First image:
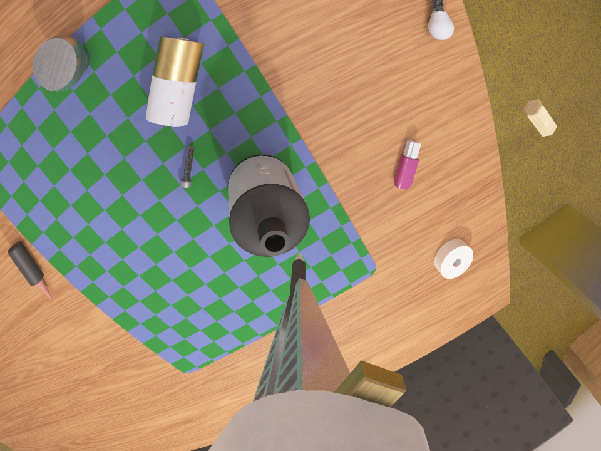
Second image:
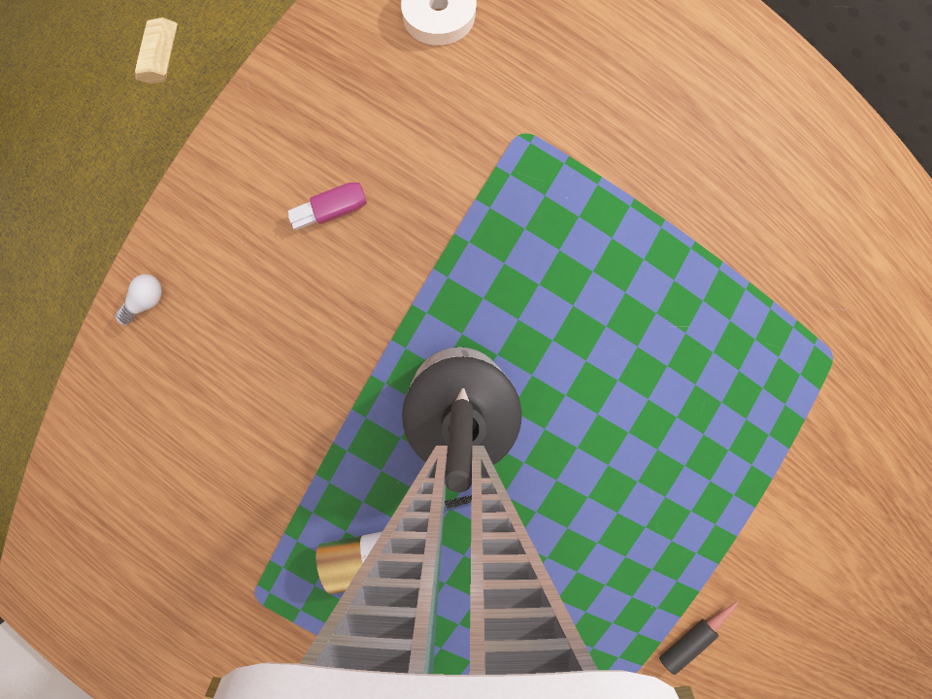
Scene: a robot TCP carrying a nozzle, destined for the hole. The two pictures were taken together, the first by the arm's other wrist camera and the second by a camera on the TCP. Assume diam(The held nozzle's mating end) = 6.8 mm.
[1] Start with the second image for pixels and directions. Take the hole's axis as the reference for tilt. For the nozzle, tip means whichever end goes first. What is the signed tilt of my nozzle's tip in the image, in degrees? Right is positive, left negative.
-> 2.9°
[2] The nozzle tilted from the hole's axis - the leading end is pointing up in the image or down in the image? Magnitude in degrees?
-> 15.6° up
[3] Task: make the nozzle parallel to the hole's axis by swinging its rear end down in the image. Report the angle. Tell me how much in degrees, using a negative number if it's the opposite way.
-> -15.6
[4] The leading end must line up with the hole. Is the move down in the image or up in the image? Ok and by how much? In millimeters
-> 17.3 mm down
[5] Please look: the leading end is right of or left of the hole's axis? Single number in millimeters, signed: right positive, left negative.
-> -0.4
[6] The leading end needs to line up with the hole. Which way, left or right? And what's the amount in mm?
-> 0.4 mm right
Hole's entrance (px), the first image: [275, 243]
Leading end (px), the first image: [299, 253]
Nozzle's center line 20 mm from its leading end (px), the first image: [299, 267]
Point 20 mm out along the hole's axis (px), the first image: [279, 261]
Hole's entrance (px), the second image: [463, 429]
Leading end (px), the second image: [463, 389]
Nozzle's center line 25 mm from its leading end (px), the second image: [461, 417]
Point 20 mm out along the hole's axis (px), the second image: [465, 441]
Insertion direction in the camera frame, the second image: [-0.05, -0.07, 1.00]
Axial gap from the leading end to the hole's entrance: 2.0 mm
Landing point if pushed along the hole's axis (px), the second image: [462, 389]
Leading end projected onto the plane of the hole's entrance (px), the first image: [299, 251]
